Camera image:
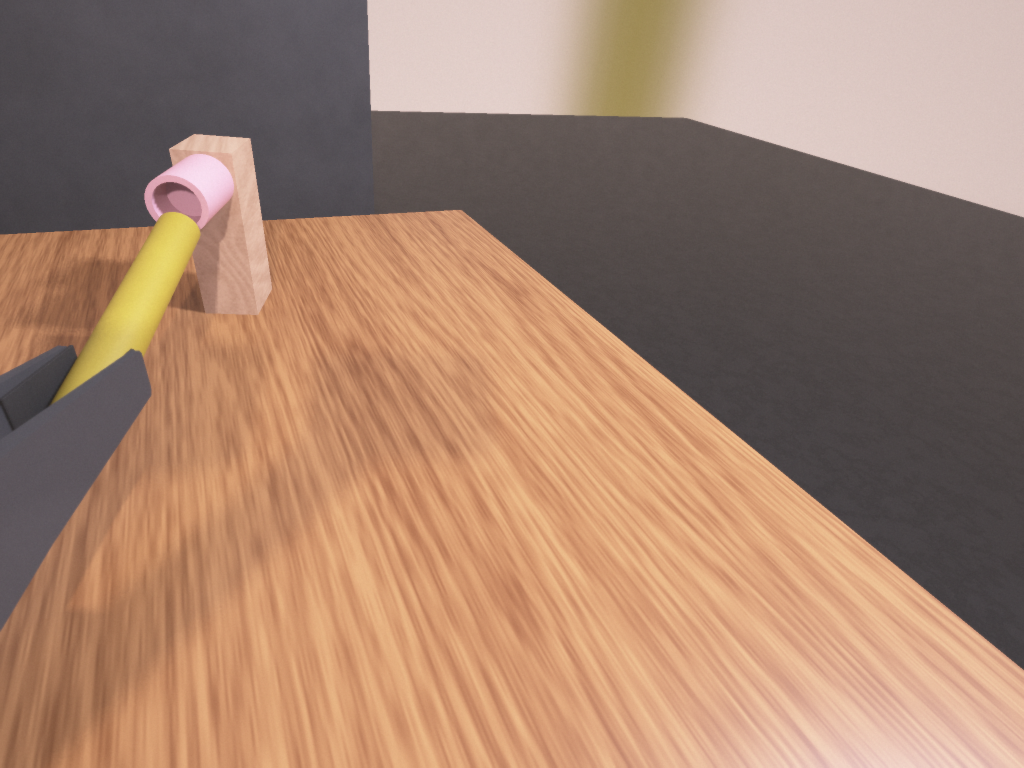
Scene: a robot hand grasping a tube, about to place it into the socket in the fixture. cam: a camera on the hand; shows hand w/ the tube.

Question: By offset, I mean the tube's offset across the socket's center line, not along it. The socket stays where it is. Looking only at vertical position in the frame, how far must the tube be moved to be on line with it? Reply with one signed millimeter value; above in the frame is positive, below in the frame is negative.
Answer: +9.0 mm
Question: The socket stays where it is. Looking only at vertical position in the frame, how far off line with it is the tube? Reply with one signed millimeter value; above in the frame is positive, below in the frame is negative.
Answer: -9.0 mm
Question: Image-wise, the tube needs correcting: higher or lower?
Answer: Higher
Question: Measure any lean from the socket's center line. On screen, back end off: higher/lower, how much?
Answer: Lower, 13°
